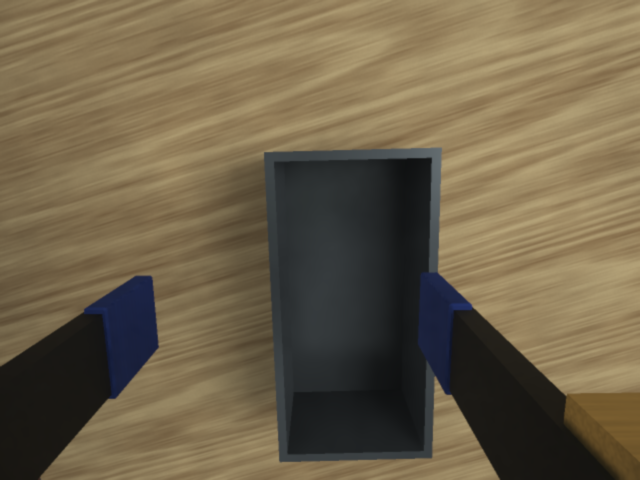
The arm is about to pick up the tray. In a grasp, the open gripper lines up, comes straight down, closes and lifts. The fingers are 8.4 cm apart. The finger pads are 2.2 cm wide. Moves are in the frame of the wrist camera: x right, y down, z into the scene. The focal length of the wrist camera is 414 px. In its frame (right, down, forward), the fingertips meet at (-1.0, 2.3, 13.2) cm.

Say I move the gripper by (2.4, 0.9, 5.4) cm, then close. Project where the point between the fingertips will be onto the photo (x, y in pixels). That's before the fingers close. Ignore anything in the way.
(349, 309)

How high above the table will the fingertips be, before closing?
5.5 cm

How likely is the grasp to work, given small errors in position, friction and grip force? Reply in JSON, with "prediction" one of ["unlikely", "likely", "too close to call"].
{"prediction": "too close to call"}

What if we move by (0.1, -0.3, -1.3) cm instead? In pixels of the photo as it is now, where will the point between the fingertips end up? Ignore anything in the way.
(287, 308)

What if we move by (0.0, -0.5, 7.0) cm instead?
(298, 276)

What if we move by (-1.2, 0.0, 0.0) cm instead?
(250, 310)

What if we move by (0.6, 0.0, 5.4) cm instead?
(309, 290)
